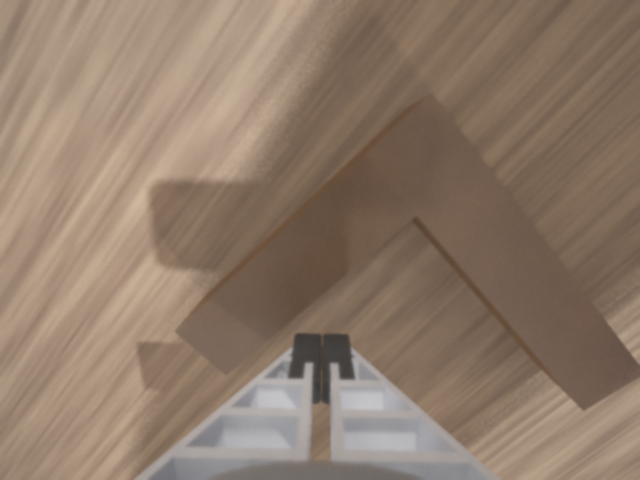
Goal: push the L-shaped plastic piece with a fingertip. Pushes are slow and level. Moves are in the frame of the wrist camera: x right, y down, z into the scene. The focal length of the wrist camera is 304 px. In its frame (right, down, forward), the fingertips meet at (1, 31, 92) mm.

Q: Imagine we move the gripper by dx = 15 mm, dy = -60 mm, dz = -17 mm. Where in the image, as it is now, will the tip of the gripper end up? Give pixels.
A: (381, 123)

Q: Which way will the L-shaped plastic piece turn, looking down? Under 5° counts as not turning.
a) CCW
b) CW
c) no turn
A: b

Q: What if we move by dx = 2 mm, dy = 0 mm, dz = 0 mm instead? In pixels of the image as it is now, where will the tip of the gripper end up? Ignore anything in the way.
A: (327, 343)

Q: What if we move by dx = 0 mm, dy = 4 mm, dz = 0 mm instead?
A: (321, 355)

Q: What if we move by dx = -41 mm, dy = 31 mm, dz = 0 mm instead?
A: (185, 445)

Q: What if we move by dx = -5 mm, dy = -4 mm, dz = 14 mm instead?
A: (308, 317)

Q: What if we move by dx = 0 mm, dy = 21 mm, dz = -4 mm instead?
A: (322, 418)
